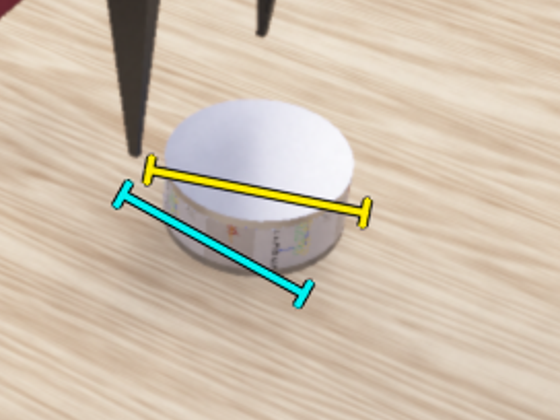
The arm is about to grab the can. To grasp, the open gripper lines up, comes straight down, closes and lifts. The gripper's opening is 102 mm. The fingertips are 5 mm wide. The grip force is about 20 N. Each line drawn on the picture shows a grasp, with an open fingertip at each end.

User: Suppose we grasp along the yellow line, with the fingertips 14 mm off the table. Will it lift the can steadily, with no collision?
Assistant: Yes.
